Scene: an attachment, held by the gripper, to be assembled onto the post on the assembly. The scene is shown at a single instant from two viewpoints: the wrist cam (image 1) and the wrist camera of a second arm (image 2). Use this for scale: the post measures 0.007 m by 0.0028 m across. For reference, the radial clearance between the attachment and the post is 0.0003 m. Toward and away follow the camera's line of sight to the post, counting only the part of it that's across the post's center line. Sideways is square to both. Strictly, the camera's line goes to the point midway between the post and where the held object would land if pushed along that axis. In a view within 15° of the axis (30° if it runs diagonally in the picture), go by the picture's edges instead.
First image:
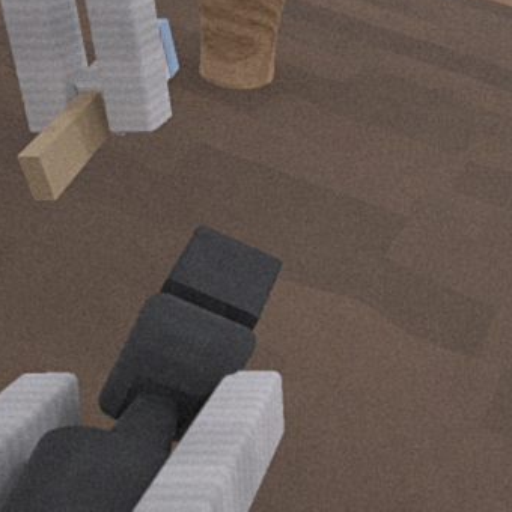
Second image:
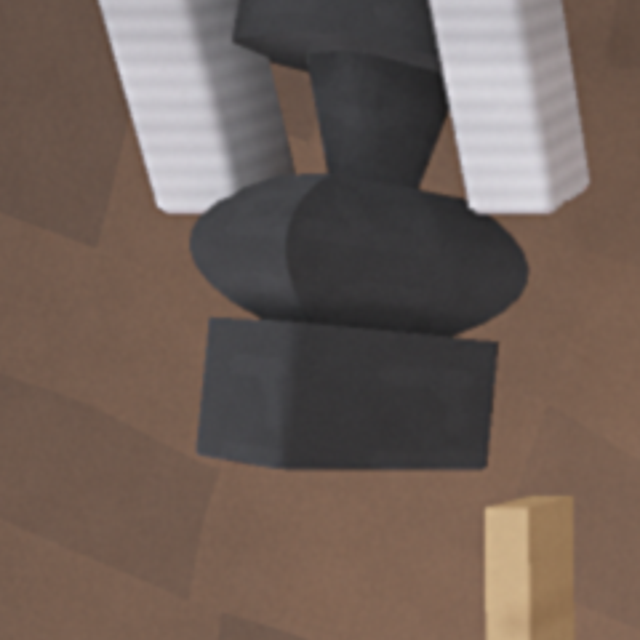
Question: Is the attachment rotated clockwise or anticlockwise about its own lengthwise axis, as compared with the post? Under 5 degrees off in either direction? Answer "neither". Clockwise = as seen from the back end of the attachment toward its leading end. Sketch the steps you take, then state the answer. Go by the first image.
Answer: Across its leading end, its midline runs from (181, 258) to (263, 294)
Matched to the post, that would run from (180, 274) to (265, 279)
So it's rolled about 31° clockwise
Final answer: Clockwise
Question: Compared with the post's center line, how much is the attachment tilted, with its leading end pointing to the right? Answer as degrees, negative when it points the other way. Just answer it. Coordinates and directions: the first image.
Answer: 2
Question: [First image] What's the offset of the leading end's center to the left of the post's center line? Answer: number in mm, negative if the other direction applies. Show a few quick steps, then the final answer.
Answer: Leading end at (222, 277), post at (36, 178)
Gap along the axis ≈ 1.1 mm
Pushed straight on, it lands at (225, 272)
Its miss has a component of 209.8 px to the right
Scale that way ≈ 7.73 px/mm
Offset = 209.8 / 7.73 = 27.1 mm
Final answer: -27.1
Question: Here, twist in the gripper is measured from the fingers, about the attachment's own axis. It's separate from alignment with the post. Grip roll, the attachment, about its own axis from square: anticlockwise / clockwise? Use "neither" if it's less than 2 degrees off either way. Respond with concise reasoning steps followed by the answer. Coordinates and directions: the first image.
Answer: Across its leading end, its midline runs from (181, 258) to (263, 294)
Square in the fingers, that would run from (180, 274) to (265, 279)
So it's rolled about 31° clockwise
Final answer: Clockwise
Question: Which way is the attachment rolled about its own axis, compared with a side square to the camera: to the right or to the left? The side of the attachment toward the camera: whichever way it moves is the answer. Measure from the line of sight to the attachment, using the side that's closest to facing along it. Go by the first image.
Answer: Right
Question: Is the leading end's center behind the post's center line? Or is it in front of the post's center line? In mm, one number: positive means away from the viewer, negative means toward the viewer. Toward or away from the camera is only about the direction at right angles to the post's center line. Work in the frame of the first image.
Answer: 0.1
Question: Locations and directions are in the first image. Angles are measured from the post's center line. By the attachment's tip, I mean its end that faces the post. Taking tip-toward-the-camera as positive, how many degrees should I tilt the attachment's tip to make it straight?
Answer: -5 degrees
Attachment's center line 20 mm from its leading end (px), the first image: (163, 395)
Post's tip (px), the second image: (530, 501)
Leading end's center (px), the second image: (347, 463)
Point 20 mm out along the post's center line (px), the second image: (527, 199)
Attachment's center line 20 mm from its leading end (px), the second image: (371, 211)
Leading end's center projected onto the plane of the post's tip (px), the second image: (347, 476)
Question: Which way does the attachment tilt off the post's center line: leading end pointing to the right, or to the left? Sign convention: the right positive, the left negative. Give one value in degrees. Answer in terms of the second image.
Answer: -5
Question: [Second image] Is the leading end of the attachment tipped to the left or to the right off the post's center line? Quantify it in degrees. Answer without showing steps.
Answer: 5 degrees left
